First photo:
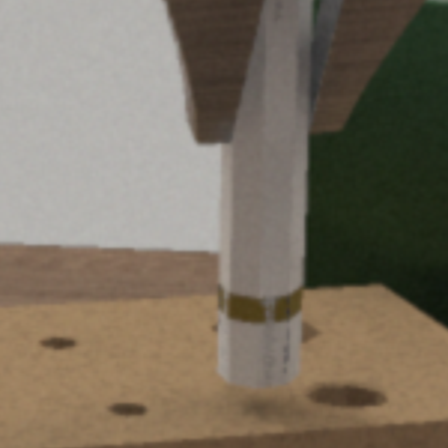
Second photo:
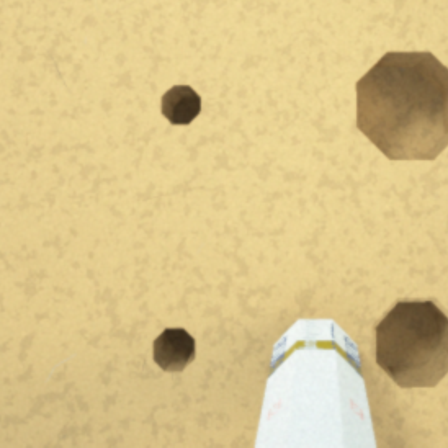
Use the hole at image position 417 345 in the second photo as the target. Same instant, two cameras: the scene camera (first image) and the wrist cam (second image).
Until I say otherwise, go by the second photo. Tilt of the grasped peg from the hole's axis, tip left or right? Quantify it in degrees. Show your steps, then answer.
Tip at [315, 362]
30 mm back along its center line: [315, 434]
If it were straight, that would be at [328, 414]
The difference has a component of 13.2 px left
At about 7.46 px/mm, that's 13.2 / 7.46 = 1.8 mm
Its tail end leans asin(1.8 / 30) = 3° that way, so its tip points right
So: 3° right
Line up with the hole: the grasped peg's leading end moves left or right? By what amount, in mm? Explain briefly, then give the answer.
Tip at [315, 362], hole at [417, 345]
Gap along the axis ≈ 5.8 mm
Pushed straight in, it lands at [313, 354]
Its miss has a component of 103.9 px left
Scale that way ≈ 5.42 px/mm
Offset = 103.9 / 5.42 = 19.2 mm
So: 19.2 mm right
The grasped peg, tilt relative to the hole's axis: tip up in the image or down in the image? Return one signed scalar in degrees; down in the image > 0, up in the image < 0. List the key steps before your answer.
Tip at [315, 362]
30 mm back along its center line: [315, 434]
If it were straight, that would be at [328, 414]
The difference has a component of 20.6 px down in the image
At about 8.04 px/mm, that's 20.6 / 8.04 = 2.6 mm
Its tail end leans asin(2.6 / 30) = 5° that way, so its tip points up in the image
So: -5
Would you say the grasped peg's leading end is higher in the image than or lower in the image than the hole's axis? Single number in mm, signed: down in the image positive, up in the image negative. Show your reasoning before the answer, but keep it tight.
Tip at [315, 362], hole at [417, 345]
Gap along the axis ≈ 5.8 mm
Pushed straight in, it lands at [313, 354]
Its miss has a component of 8.5 px down in the image
Scale that way ≈ 5.77 px/mm
Offset = 8.5 / 5.77 = 1.5 mm
So: 1.5
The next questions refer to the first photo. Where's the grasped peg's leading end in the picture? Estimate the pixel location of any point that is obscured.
[258, 372]
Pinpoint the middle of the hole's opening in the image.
[347, 393]
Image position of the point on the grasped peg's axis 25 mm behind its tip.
[261, 243]
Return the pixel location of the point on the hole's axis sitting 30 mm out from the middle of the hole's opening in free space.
[358, 236]
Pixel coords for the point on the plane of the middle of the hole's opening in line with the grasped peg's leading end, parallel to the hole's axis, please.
[256, 402]
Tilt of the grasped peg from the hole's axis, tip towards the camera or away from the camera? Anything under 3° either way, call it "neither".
away
